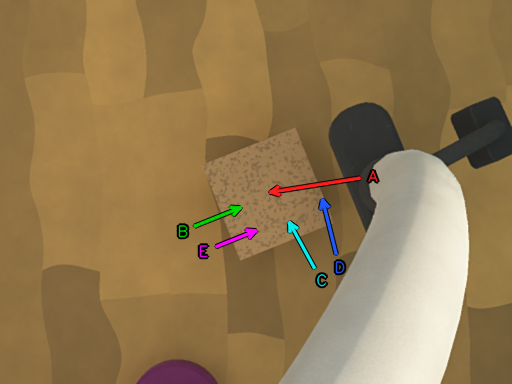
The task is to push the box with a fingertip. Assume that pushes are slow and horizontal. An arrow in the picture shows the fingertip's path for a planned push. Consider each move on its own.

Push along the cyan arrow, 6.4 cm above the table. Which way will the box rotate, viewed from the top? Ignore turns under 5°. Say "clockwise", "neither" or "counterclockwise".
neither

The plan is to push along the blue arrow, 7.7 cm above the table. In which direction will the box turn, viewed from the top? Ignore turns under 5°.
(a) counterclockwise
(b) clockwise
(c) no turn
a
